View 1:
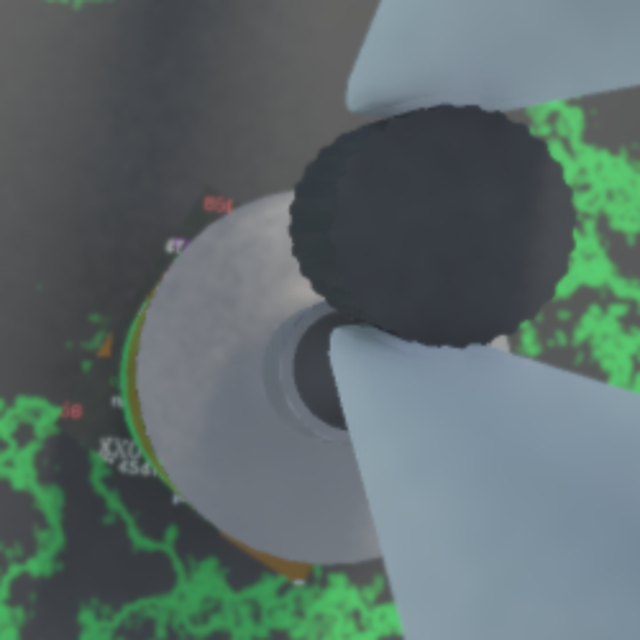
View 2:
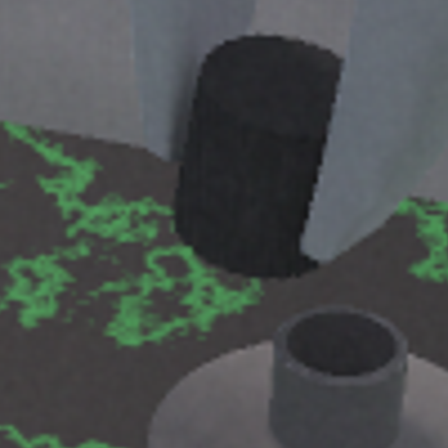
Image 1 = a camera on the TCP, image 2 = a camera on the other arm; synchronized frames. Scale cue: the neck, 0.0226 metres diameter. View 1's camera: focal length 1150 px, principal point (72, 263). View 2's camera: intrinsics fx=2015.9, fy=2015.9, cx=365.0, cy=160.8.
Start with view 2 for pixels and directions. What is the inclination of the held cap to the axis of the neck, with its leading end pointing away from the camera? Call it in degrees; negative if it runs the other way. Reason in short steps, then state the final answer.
If it were straight, the held cap would be seen about 58° from end-on
It's seen about 52° from end-on
Its back end leans 58 - 52 = 6° towards the camera, so its leading end points away from the camera
Answer: 6
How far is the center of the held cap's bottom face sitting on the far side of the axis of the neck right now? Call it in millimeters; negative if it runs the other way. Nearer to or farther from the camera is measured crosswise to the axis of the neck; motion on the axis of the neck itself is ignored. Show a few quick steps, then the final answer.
View 2: leading end at (255, 224), neck at (341, 343)
View 1: leading end at (389, 223), neck at (354, 369)
Let g be the gap along the axis, d the offset away from view 2's camera, and s the offset to the right in view 2
s ≈ -15.9 mm
In view 2 it looks 18.5 mm out along the axis: 0.82 g + 0.58 d + 0.02 s = 18.5
In view 1 it looks 7.5 mm out along the axis: 0.23 g + 0.88 d + 0.42 s = 7.5
Solving: g = 14.2 mm, d = 12.4 mm
Answer: 12.4
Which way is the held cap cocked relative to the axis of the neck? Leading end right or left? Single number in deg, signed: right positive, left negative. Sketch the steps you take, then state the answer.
Leading end at (255, 224)
20 mm back along its center line: (277, 129)
If it were straight, that would be at (261, 120)
The difference has a component of 16.6 px right
At about 6.17 px/mm, that's 16.6 / 6.17 = 2.7 mm
Its back end leans asin(2.7 / 20) = 8° that way, so its leading end points left
Answer: -8
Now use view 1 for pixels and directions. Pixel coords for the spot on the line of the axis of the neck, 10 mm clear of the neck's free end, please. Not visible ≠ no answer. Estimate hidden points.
(371, 367)
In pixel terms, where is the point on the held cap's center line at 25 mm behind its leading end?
(442, 226)
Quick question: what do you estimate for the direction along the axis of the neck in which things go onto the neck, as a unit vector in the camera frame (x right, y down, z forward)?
[0.01, 0.12, 0.99]
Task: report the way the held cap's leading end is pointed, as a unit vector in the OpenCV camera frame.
[0.02, -0.05, 1.00]
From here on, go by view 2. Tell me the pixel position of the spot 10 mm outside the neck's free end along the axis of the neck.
(346, 293)
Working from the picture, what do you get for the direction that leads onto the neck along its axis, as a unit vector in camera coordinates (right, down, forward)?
[-0.08, 0.86, 0.50]
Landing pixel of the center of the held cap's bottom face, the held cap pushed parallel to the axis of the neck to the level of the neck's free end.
(250, 295)
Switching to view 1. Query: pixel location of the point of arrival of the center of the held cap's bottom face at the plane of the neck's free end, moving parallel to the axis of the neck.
(363, 237)
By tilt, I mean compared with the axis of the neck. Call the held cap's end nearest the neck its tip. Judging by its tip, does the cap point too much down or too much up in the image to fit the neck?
up
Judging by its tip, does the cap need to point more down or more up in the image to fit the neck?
down
